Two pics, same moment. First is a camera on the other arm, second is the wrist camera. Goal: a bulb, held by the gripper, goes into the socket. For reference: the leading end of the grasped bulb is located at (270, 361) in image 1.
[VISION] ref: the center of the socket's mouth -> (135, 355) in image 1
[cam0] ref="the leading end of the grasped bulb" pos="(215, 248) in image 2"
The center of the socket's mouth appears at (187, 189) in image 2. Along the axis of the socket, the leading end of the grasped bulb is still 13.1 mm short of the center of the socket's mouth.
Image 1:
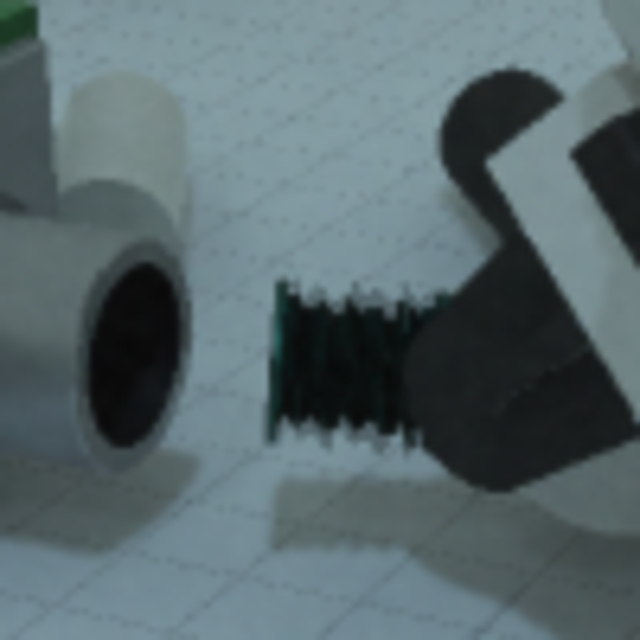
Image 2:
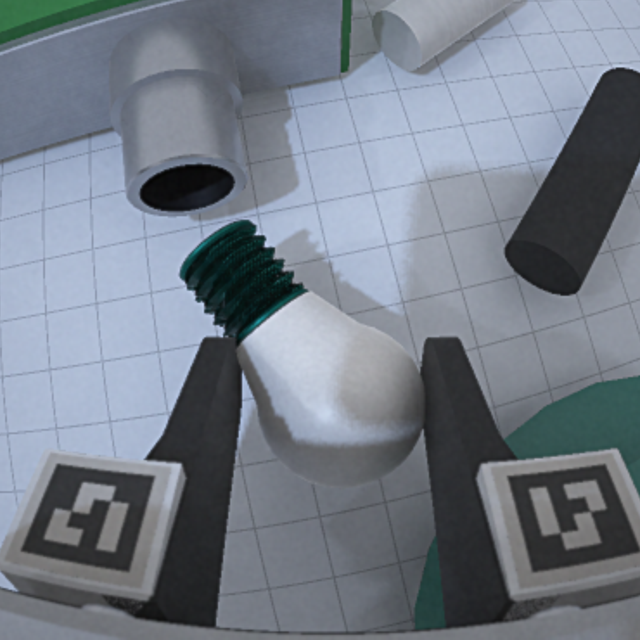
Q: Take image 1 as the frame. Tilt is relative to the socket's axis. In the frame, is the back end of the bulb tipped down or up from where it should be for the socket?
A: up
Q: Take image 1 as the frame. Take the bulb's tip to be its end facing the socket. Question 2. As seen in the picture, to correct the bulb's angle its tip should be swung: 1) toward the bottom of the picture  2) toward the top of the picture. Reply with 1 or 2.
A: 2
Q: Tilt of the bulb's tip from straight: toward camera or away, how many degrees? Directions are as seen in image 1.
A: Toward, 26°
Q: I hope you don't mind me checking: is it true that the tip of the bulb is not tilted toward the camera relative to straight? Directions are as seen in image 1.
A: No
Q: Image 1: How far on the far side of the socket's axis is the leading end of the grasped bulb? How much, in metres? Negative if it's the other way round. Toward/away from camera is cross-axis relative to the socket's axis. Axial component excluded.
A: 0.0029
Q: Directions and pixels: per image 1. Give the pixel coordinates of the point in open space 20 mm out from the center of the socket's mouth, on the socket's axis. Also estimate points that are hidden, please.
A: (318, 388)
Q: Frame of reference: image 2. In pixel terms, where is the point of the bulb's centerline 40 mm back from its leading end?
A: (359, 426)
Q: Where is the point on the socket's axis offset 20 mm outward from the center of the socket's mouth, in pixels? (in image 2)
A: (203, 289)
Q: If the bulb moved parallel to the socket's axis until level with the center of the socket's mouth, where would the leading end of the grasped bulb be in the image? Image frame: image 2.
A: (204, 184)
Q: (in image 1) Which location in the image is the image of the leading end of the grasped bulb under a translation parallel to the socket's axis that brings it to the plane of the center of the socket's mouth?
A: (152, 341)
